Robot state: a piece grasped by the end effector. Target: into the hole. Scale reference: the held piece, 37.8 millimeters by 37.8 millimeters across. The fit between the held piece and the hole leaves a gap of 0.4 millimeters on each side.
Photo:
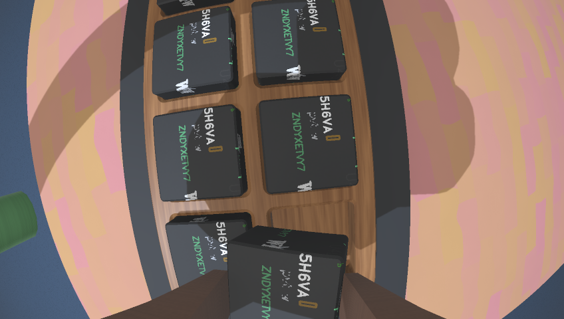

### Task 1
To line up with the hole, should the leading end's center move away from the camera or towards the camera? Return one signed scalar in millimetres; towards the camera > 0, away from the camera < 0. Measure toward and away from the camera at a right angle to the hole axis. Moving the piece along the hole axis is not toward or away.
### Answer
3.0
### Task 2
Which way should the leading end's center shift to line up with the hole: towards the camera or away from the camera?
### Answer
towards
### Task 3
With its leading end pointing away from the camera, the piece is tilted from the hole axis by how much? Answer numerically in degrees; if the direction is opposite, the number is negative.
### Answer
7
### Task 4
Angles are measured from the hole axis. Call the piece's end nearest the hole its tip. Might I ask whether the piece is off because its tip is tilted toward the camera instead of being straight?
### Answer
No
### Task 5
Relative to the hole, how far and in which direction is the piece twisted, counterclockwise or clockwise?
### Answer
It's twisted 7° clockwise.
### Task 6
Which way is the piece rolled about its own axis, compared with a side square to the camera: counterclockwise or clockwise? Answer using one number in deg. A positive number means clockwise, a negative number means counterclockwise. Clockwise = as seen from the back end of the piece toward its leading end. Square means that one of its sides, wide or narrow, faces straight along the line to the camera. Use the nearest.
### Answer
-25
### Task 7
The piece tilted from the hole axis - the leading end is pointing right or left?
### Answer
right
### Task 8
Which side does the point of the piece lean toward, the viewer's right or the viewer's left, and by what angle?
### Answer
The viewer's right, 17°
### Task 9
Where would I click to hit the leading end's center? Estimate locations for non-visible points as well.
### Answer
[297, 273]
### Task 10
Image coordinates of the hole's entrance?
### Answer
[315, 246]
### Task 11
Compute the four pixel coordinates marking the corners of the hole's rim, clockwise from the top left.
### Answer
[269, 211], [354, 202], [356, 276], [278, 286]
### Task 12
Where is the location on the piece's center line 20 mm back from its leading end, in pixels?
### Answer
[282, 297]
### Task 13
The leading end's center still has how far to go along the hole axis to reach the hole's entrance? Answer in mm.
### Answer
16.6 mm
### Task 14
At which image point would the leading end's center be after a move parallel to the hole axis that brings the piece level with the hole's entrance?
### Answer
[295, 257]
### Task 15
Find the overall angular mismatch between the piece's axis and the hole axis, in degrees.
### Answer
18°
